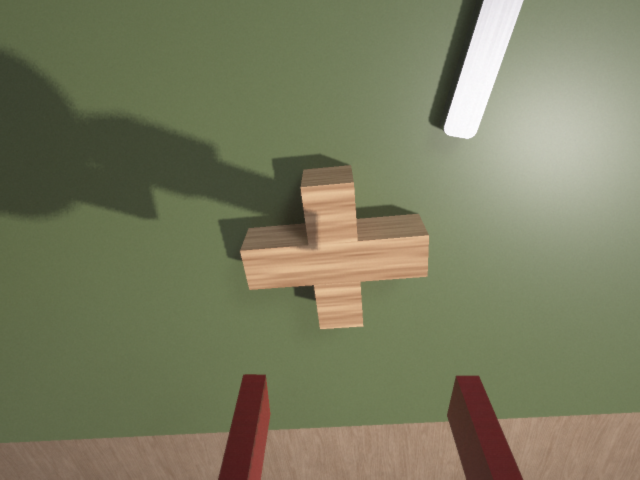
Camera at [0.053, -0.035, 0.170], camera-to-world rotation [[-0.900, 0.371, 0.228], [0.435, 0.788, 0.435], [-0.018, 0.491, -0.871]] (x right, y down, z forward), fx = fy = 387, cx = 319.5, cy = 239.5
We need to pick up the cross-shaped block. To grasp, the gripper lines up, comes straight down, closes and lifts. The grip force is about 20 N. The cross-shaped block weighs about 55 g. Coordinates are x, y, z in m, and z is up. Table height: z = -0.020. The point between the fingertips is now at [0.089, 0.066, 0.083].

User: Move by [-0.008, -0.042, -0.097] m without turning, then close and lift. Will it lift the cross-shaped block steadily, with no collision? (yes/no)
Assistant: yes

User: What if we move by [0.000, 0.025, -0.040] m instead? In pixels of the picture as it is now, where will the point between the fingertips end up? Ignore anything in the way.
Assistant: [374, 353]

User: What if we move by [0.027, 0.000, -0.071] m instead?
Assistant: [301, 292]

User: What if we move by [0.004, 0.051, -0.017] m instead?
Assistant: [394, 437]

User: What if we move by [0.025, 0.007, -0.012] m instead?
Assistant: [302, 396]

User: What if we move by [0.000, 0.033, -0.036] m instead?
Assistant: [382, 372]

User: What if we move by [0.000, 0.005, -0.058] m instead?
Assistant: [354, 295]

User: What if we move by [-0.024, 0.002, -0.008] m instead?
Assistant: [426, 356]
